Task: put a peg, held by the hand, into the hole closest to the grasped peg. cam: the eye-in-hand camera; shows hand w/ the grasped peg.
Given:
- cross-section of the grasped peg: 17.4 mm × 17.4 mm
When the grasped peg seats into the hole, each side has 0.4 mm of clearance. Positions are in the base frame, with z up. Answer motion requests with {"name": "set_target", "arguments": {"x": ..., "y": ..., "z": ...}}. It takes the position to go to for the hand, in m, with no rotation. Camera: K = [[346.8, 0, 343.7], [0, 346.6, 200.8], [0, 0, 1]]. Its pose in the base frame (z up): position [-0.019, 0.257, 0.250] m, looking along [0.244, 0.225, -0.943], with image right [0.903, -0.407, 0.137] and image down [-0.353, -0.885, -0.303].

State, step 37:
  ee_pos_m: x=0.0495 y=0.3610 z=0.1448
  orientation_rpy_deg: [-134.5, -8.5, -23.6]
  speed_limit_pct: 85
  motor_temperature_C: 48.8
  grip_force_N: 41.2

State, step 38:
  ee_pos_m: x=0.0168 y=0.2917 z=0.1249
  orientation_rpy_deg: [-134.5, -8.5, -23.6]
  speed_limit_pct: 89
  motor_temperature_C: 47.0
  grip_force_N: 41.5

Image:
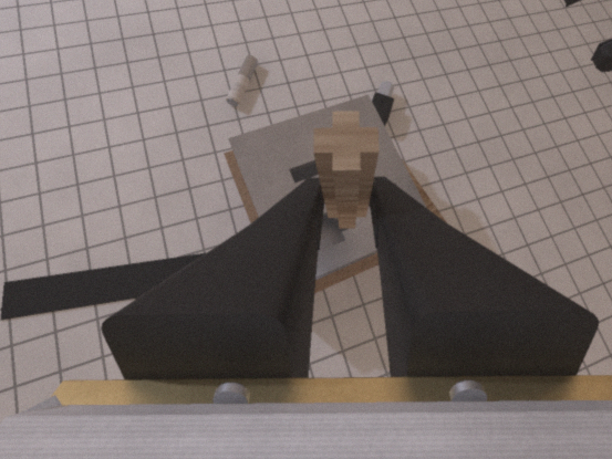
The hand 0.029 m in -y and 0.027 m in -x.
{"name": "set_target", "arguments": {"x": -0.0102, "y": 0.2627, "z": 0.1249}}
